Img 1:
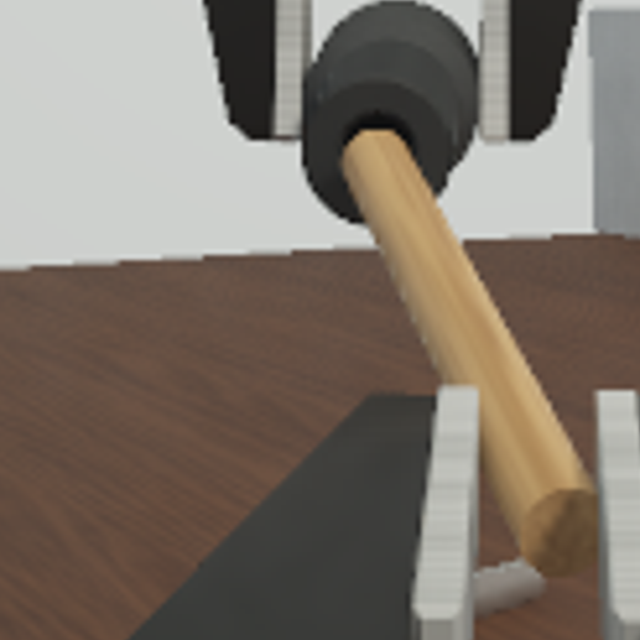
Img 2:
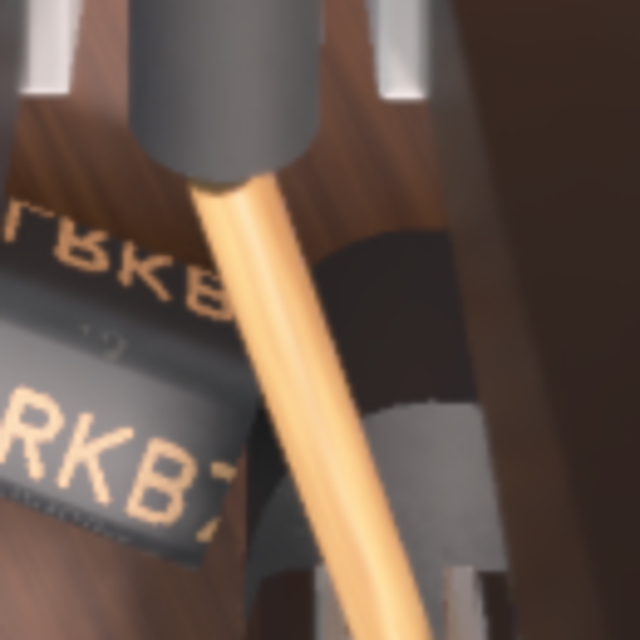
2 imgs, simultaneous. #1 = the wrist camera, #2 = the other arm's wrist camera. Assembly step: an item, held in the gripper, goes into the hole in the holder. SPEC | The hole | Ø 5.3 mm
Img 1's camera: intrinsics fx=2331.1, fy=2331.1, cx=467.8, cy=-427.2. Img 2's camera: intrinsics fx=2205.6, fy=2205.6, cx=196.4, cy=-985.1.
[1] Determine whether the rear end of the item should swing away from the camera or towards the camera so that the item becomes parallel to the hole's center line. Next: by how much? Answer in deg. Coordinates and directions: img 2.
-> Towards, 9°

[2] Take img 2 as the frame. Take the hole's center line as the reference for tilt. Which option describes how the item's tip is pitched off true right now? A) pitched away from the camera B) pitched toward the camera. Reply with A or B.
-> B

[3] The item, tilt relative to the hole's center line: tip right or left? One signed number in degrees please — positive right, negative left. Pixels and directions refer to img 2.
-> -15
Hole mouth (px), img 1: (377, 152)
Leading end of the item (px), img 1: (375, 161)
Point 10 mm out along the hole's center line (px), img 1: (367, 185)
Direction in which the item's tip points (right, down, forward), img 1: [-0.23, -0.14, 0.96]
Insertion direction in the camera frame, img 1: [0.03, 0.02, 1.00]
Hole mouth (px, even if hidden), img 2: (223, 118)
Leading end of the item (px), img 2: (224, 160)
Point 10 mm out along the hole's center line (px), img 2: (223, 265)
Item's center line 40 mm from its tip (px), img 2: (382, 607)
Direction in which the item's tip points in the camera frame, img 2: [-0.26, -0.91, -0.33]
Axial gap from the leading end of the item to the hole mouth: 3 mm
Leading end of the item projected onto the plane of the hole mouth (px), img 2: (224, 118)
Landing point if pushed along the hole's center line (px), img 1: (377, 152)

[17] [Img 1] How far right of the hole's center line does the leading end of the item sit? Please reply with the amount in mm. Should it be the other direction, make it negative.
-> 0
